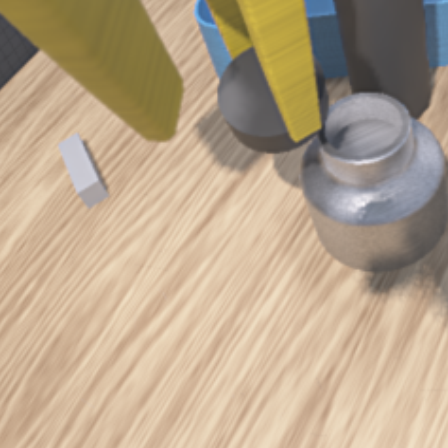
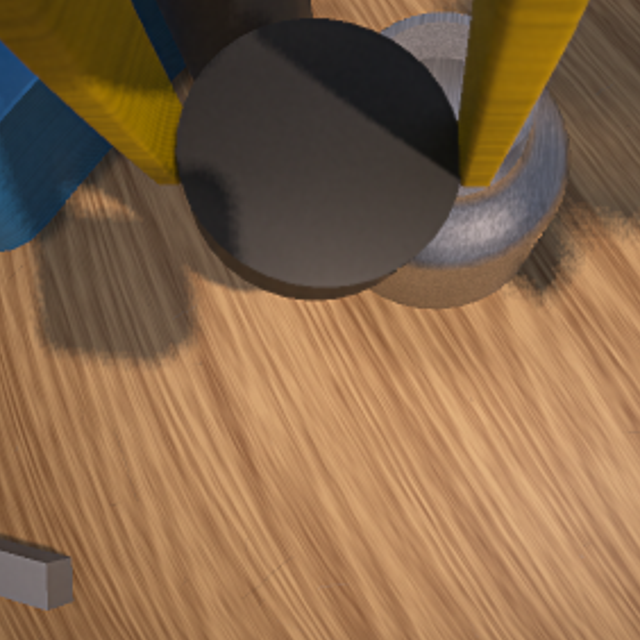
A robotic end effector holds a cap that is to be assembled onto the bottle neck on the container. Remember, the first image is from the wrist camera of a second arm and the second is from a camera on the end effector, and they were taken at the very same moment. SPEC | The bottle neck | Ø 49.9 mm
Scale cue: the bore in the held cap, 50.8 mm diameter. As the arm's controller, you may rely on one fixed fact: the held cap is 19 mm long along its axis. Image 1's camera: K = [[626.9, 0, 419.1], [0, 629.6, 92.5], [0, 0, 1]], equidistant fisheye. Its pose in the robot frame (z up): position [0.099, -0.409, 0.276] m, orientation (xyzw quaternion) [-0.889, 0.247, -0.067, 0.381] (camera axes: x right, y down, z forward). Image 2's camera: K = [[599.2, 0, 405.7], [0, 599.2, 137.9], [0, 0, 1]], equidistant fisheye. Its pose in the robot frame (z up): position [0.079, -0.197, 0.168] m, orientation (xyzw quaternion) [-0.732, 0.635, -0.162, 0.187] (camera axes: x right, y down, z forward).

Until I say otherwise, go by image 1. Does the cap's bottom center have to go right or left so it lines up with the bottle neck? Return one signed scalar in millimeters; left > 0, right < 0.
-40.9

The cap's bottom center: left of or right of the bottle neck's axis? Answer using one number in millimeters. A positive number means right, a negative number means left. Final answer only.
-40.9
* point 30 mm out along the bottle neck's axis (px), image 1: (355,83)
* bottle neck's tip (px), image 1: (363,125)
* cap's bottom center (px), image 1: (277,106)
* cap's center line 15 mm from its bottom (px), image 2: (320,148)
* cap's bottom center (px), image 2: (313,174)
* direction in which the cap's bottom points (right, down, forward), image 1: [-0.01, 0.52, 0.86]
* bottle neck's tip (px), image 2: (446,82)

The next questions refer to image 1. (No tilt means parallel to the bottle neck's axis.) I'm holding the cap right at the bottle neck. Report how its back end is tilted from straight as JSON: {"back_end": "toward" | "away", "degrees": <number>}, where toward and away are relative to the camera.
{"back_end": "toward", "degrees": 15}

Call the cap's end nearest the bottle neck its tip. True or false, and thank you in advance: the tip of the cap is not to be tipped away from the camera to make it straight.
True
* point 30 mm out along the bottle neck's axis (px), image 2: (453,5)

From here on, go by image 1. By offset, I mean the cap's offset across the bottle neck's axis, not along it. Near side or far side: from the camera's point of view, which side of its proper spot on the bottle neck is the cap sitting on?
Far side

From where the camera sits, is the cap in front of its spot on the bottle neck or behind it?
behind
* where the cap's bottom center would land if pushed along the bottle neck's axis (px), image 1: (282,122)
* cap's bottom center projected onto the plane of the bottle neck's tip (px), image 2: (320,196)

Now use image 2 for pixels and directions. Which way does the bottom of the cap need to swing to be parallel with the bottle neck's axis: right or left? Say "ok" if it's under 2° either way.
right

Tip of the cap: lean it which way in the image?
Right
